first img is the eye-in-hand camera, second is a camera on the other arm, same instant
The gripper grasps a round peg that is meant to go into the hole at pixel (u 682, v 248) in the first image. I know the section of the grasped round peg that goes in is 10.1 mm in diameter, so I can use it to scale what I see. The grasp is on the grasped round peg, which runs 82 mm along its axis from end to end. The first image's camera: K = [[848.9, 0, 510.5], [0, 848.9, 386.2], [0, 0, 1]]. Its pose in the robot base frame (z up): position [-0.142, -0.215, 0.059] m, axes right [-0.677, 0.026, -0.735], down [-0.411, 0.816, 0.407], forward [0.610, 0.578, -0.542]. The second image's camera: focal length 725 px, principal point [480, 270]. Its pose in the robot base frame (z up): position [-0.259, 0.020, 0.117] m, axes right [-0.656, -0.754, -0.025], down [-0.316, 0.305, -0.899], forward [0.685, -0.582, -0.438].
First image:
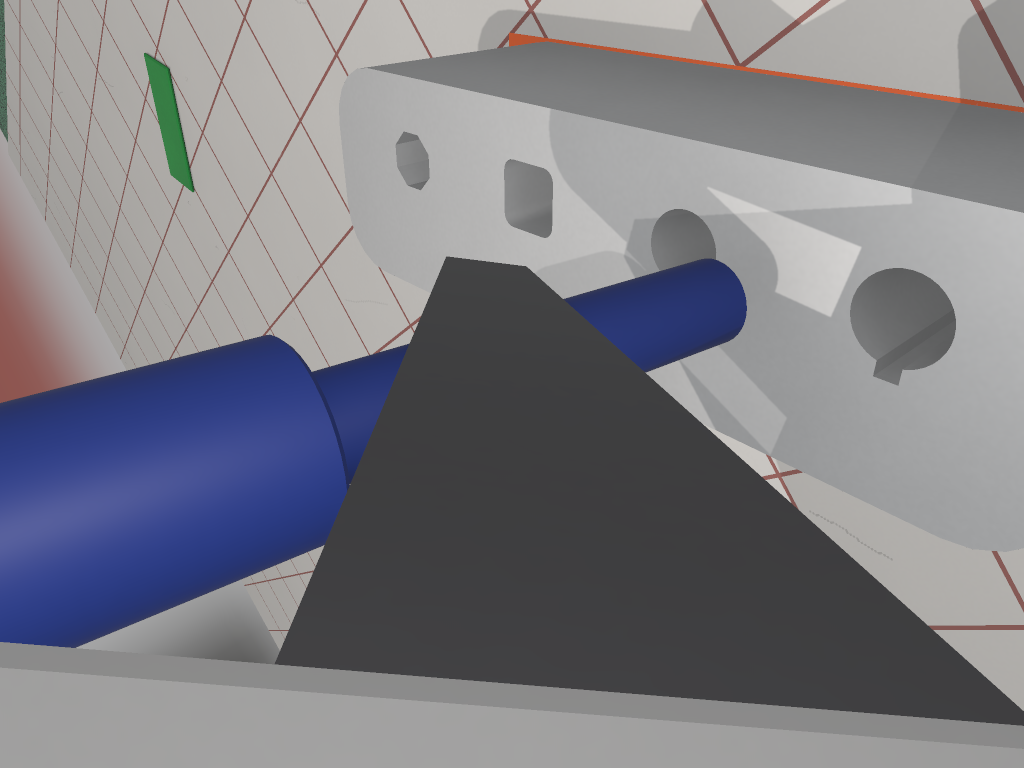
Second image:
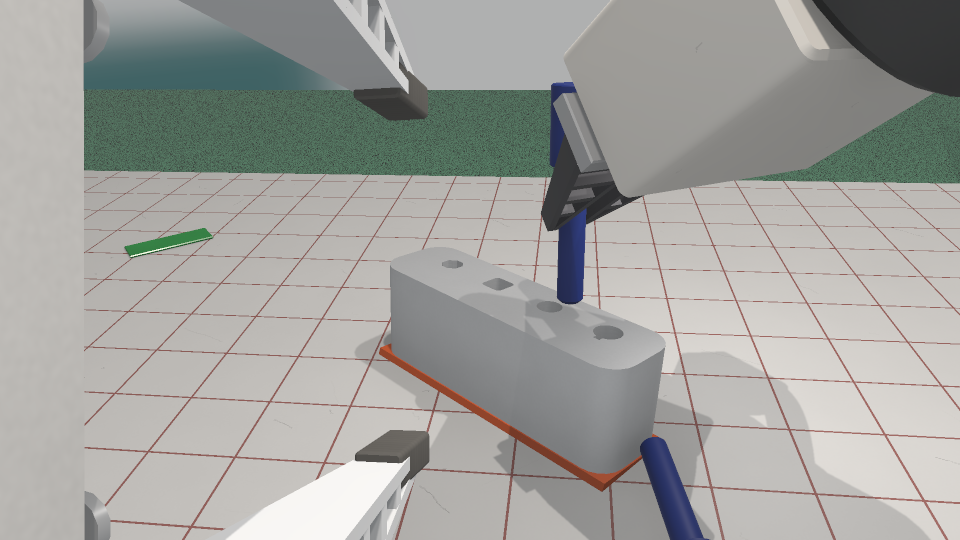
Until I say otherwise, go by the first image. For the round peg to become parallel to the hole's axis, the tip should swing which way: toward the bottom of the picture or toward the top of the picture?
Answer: Up
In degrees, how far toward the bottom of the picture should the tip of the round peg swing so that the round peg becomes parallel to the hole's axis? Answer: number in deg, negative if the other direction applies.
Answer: -5
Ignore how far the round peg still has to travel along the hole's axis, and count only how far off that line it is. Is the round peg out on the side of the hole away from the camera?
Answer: No
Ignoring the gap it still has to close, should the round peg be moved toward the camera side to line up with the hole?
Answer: No
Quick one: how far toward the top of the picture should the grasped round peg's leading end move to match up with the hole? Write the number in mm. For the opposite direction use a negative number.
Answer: 7.4
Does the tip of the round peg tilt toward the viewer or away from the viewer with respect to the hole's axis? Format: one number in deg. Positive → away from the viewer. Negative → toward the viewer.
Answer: -3
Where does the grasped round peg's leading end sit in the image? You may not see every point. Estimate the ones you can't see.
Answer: [719, 298]
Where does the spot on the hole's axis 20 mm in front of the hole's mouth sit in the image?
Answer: [574, 291]
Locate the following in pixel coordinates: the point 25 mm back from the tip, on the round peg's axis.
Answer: [555, 353]
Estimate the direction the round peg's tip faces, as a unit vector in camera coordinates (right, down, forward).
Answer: [0.80, -0.28, 0.54]
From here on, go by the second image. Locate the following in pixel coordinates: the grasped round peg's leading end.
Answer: [569, 301]
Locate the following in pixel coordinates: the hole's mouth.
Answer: [549, 306]
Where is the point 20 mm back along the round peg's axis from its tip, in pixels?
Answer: [571, 251]
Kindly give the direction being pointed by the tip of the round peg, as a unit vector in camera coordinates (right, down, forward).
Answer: [0.01, 0.95, 0.31]
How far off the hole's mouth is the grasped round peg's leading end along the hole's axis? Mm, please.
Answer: 6.8 mm
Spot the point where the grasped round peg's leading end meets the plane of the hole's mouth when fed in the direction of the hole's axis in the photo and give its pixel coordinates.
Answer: [568, 316]
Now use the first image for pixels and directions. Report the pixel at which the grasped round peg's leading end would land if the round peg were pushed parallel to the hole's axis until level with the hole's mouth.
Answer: [753, 282]
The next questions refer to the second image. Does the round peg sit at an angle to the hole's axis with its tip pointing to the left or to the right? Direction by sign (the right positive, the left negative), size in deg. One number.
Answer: 3
